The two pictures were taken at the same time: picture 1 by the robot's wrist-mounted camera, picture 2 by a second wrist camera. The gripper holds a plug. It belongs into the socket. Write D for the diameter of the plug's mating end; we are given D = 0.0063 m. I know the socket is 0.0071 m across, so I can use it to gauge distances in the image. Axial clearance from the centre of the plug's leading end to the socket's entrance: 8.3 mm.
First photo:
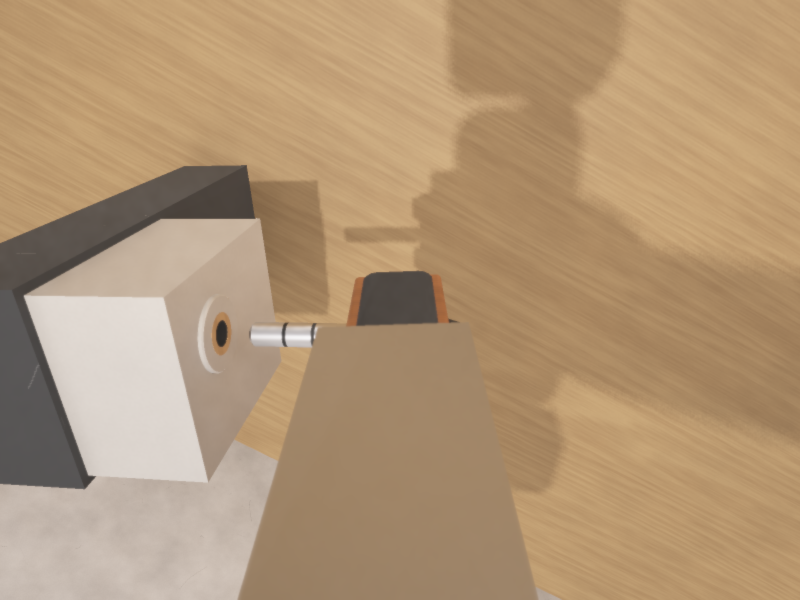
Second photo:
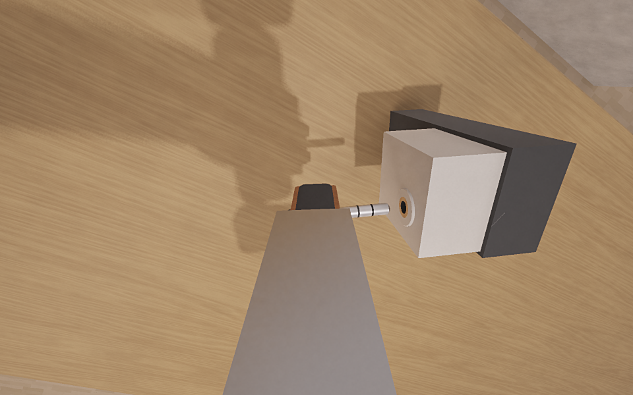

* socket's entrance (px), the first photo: (221, 333)
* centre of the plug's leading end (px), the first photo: (252, 333)
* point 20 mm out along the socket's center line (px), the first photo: (295, 335)
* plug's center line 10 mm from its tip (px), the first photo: (289, 334)
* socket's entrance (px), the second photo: (403, 207)
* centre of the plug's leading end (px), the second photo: (388, 208)
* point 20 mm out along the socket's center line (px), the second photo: (367, 210)
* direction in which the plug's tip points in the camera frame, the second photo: [0.99, -0.09, 0.09]
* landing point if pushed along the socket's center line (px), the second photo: (403, 207)
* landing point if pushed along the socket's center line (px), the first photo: (222, 333)
